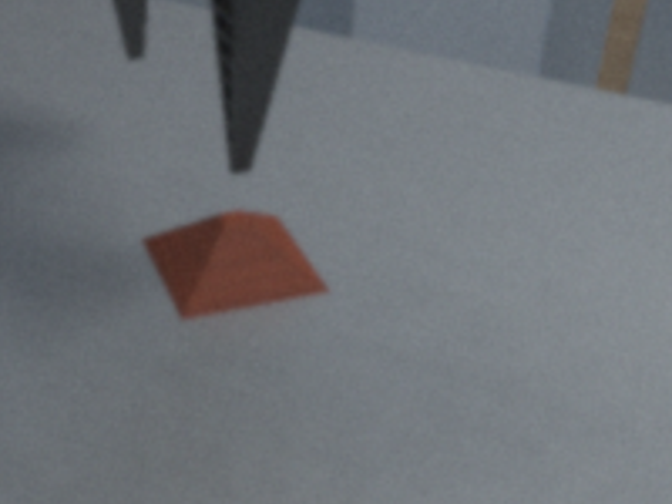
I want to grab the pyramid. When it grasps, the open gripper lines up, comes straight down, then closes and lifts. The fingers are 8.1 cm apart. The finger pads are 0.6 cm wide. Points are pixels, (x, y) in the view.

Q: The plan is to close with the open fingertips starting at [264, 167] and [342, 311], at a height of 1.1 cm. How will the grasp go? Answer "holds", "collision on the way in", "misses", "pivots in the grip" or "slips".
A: misses
